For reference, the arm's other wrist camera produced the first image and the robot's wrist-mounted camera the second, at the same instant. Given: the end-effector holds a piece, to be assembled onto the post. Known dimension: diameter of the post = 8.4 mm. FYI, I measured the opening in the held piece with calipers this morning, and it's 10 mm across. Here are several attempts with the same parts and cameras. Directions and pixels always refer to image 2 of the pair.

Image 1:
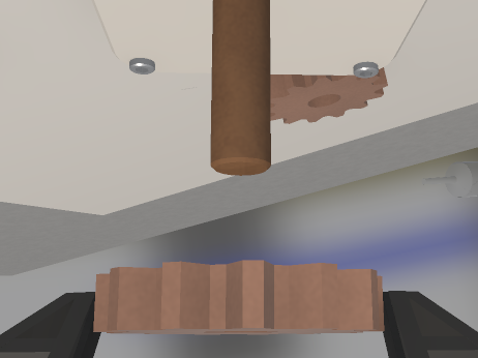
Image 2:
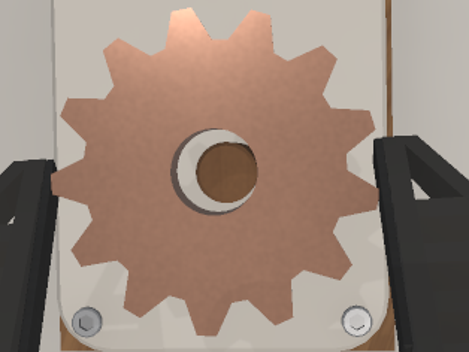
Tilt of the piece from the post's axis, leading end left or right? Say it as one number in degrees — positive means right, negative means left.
0.0

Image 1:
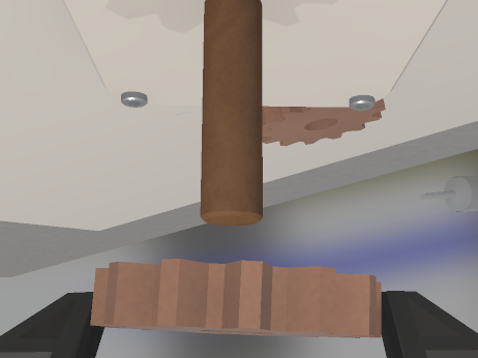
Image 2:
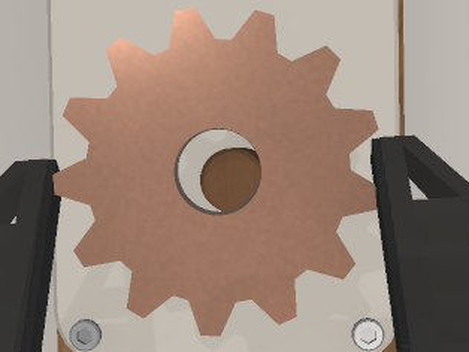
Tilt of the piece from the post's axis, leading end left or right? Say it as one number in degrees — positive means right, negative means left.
-2.5

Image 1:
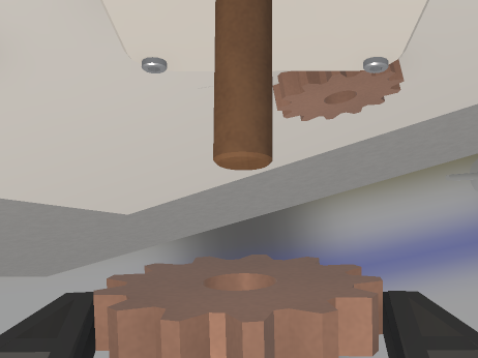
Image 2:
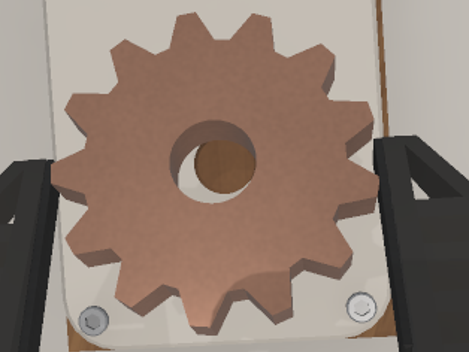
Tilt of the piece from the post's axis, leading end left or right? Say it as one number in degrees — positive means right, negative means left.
2.2
